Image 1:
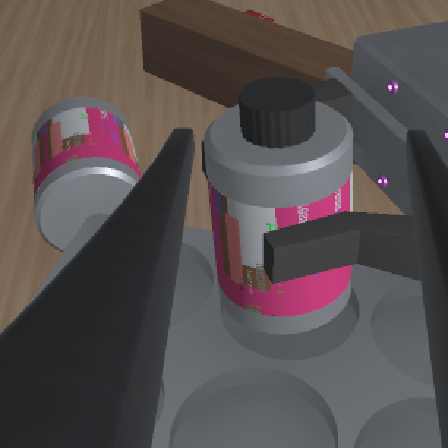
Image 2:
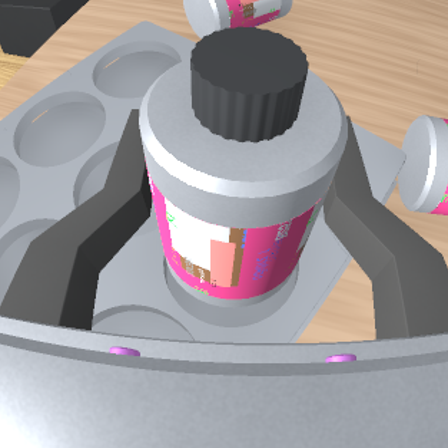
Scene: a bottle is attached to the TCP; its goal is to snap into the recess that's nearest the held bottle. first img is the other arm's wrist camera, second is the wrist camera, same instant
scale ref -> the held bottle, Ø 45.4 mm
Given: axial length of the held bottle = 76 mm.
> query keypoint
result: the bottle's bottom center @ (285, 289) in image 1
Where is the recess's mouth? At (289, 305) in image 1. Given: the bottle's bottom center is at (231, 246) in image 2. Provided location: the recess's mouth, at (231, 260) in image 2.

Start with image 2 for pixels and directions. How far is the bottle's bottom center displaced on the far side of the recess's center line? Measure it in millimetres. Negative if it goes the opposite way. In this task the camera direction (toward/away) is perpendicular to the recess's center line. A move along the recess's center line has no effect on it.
2.0
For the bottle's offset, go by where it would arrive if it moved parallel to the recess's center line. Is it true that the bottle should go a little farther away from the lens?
No
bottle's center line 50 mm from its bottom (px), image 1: (280, 168)
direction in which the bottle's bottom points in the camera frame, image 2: [-0.05, 0.63, 0.77]
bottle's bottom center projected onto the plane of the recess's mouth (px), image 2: (231, 255)
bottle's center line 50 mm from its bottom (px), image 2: (241, 148)
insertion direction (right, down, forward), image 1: [-0.04, 0.87, 0.50]
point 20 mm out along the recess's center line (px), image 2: (231, 236)
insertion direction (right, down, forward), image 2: [-0.01, 0.60, 0.80]
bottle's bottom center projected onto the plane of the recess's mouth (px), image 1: (284, 306)
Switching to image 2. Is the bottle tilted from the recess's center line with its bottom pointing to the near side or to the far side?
near side
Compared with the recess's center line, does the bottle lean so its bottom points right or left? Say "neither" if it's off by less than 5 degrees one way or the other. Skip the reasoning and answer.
neither
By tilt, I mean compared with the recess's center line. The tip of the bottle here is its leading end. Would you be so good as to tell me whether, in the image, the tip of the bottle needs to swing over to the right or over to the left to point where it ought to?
It needs to swing 3° over to the right.
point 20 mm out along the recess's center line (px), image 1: (291, 261)
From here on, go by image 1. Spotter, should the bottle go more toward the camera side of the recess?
No
